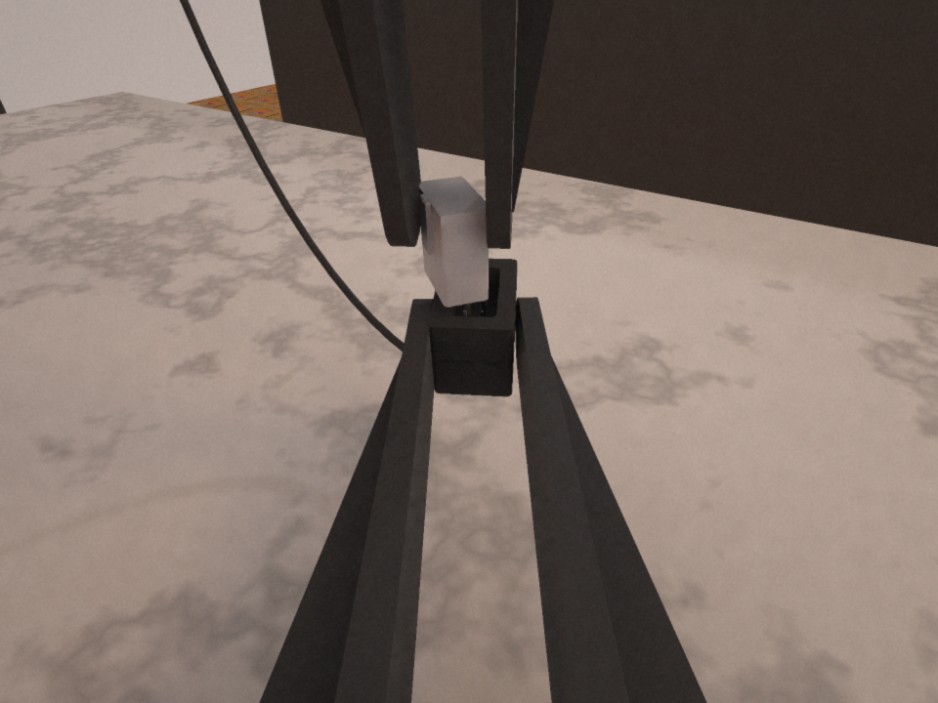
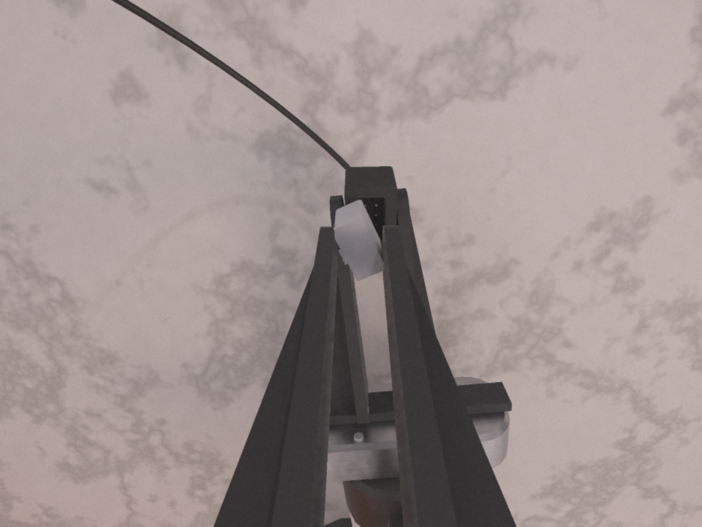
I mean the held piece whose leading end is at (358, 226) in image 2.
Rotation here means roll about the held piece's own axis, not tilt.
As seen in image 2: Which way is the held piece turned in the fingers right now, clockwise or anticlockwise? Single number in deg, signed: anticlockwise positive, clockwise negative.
24

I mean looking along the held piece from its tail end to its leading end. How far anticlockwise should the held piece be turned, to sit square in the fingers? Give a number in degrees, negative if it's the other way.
-24

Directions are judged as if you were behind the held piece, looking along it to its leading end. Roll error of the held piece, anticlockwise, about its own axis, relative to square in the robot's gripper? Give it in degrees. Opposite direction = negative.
24

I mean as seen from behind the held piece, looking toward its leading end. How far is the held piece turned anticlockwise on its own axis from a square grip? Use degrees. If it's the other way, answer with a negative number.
24
